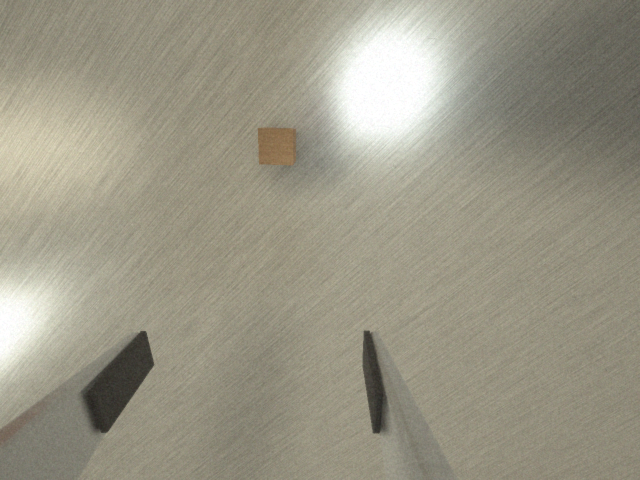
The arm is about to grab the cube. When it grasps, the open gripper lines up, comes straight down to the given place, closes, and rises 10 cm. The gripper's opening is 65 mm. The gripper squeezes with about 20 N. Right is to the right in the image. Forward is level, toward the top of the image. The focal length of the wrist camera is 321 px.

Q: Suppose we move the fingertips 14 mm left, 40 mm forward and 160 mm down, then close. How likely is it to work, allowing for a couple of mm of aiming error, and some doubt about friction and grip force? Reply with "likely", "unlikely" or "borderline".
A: likely
